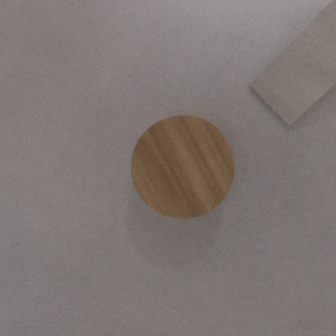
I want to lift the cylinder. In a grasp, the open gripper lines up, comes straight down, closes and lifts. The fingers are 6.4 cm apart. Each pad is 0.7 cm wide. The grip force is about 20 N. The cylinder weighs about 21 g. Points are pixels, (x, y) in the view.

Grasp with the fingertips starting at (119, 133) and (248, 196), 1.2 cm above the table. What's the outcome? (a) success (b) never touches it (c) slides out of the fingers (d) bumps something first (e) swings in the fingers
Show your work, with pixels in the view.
Way in: clear.
The fingers overlap it by 1.1 cm from their tips.
Width at the pads: 4.3 cm
Once gripped, the pads press on it head-on.
Weight: about 21 g
Center of mass: (184, 164), 0.0 cm horizontally from the middle of where it's gripped
The pads can hold that.
Answer: a
